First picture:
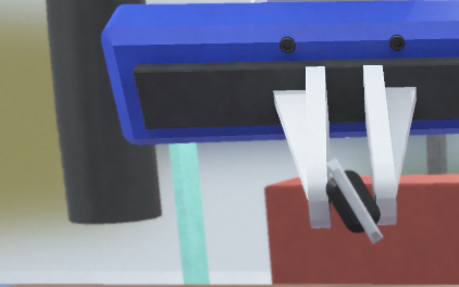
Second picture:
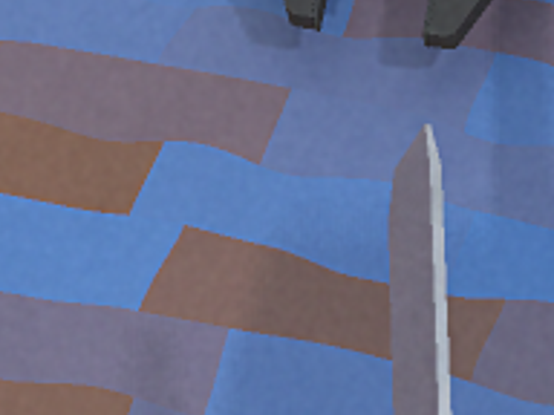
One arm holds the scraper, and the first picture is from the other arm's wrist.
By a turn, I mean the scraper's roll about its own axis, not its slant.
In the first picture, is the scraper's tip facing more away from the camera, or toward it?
Toward

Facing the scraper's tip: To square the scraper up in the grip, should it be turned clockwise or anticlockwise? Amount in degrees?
Clockwise, 28°
